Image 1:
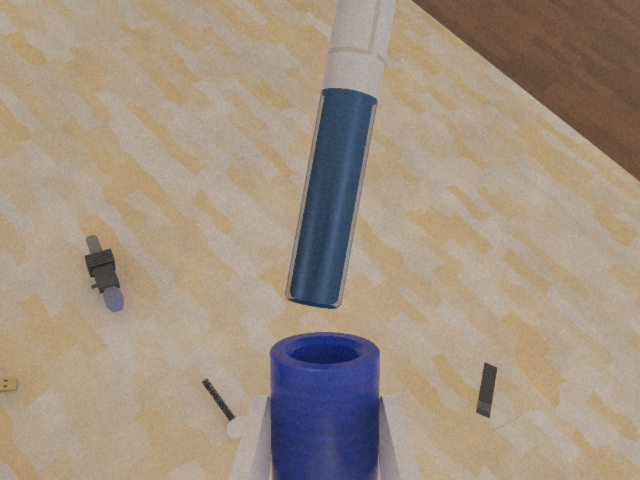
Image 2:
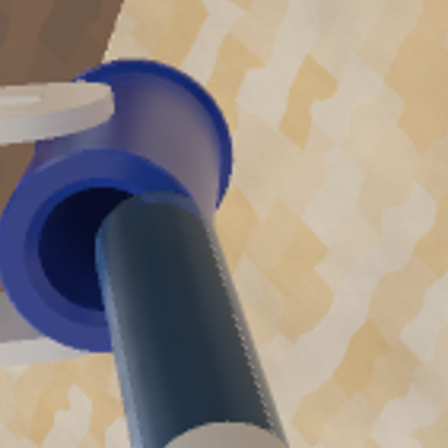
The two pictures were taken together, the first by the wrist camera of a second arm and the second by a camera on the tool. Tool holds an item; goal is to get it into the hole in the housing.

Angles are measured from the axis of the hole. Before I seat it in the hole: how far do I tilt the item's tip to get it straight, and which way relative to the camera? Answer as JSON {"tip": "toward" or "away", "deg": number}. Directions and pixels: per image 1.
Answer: {"tip": "away", "deg": 9}
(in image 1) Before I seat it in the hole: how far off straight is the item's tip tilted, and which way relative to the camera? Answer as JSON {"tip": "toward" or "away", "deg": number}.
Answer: {"tip": "toward", "deg": 9}
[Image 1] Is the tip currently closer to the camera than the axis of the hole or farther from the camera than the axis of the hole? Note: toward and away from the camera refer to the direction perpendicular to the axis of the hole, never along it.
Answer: farther
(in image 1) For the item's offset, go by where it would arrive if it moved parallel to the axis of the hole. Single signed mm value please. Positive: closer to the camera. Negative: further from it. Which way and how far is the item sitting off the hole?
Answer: -7
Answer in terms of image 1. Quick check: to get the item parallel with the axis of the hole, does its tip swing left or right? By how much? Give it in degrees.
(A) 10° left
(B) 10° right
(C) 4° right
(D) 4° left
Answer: B
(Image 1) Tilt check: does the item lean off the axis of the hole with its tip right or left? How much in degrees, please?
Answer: 10° left
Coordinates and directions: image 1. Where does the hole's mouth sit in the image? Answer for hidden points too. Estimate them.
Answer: (324, 348)
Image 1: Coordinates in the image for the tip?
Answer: (312, 303)
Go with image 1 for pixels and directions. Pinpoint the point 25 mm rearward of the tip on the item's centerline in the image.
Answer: (331, 196)
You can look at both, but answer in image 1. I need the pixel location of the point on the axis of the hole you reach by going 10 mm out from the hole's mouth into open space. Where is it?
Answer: (324, 304)
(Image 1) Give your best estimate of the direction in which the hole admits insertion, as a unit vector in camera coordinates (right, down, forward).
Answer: [0.00, 0.99, 0.16]
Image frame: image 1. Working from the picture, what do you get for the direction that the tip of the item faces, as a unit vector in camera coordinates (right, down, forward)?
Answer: [-0.18, 0.98, 0.00]
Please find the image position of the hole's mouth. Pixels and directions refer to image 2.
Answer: (102, 253)
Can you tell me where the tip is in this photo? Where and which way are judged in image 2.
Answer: (155, 243)
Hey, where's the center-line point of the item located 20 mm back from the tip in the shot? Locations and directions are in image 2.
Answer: (178, 331)
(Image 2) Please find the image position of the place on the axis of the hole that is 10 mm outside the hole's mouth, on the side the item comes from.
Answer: (93, 280)
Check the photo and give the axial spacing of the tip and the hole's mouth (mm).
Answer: 8
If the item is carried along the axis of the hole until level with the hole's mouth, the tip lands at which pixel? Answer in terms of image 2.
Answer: (160, 221)
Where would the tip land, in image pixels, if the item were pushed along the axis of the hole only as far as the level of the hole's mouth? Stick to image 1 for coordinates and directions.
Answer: (312, 338)
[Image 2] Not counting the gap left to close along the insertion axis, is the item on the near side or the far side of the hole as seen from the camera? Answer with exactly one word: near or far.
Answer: near
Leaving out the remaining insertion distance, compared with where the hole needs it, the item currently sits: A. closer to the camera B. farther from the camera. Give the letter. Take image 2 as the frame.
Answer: A
